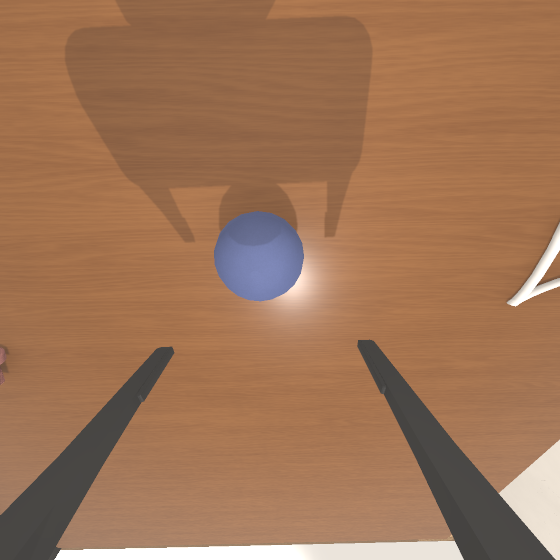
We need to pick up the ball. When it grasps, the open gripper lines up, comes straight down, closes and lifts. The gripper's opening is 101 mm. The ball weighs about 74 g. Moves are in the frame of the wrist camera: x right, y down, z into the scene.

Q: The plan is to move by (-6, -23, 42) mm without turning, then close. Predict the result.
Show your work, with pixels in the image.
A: Open fingertips: (196, 300) and (327, 295)
Their height above the table: 34 mm
Way in: clear.
The fingers overlap it by 7 mm from their tips.
They only catch its edge, so the first finger pushes it aside.
Answer: A finger catches its edge, and pushes it aside.
